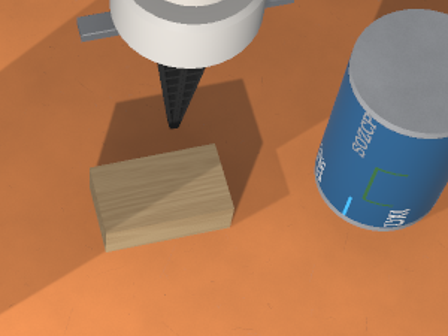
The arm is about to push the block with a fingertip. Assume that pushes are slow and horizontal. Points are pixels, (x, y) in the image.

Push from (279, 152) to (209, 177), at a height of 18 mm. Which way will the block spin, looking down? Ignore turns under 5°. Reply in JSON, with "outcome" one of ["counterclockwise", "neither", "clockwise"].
{"outcome": "neither"}
